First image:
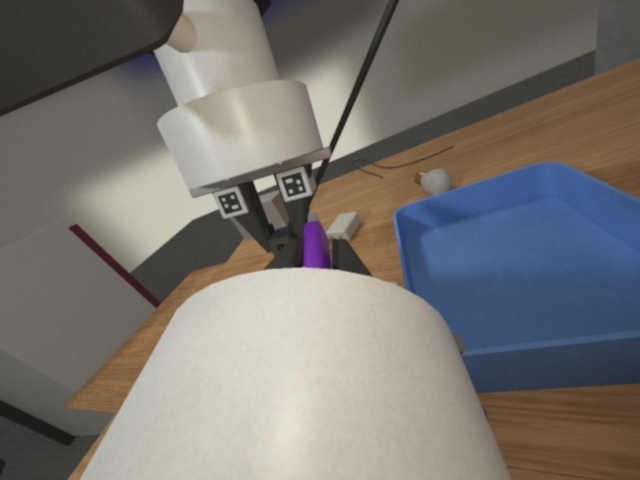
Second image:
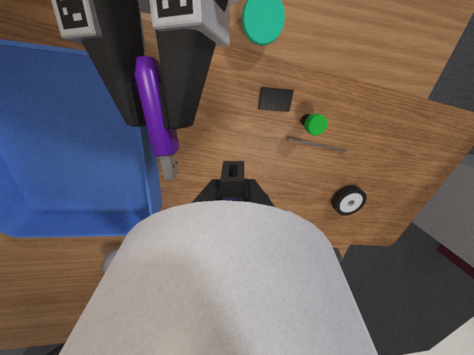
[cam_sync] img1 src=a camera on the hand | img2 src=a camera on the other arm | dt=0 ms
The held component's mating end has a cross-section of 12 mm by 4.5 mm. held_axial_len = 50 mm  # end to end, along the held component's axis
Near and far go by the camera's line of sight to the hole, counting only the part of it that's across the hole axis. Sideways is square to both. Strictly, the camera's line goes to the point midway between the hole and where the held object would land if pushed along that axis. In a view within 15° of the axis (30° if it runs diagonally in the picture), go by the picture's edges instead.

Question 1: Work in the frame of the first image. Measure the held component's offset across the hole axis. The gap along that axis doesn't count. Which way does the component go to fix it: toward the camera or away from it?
Away from the camera, 33.2 mm.
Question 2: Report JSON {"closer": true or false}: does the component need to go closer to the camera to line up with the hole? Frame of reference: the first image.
{"closer": false}
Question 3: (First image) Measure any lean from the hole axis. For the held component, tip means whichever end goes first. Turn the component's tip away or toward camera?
away
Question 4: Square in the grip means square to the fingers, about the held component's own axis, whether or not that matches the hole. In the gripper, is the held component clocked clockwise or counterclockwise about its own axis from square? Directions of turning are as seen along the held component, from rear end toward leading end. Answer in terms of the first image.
Counterclockwise
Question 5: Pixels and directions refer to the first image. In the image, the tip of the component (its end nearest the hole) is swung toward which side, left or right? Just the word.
left
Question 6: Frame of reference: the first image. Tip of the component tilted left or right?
Left
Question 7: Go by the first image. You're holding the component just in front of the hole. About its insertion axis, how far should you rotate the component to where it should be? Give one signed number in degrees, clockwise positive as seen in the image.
+6°
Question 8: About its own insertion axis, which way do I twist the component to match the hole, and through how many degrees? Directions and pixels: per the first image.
Clockwise, through 6 degrees.
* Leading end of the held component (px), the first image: (315, 220)
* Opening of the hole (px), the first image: (283, 253)
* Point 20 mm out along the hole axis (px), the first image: (274, 268)
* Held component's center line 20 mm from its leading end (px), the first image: (316, 243)
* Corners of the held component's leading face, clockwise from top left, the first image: (307, 214), (315, 211), (323, 227), (316, 230)
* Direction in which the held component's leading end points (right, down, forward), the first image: [-0.06, -0.60, 0.79]
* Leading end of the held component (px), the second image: (172, 175)
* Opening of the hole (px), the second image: (233, 170)
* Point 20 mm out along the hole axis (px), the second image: (231, 140)
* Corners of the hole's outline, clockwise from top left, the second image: (229, 164), (237, 164), (237, 176), (228, 176)
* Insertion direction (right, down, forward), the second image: [0.00, 0.79, 0.61]
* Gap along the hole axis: 10.1 mm
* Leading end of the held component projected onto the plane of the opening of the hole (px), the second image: (176, 190)
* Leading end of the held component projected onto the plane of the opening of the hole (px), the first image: (317, 215)
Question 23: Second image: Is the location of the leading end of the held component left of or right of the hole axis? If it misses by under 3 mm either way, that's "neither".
Left
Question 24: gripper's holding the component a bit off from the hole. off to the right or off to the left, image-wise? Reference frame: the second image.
to the left
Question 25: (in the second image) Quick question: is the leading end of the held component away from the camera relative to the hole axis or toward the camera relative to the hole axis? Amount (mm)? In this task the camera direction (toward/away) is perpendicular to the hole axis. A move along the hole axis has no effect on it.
Toward, 11.1 mm
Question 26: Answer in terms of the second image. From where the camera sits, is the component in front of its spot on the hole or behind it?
in front
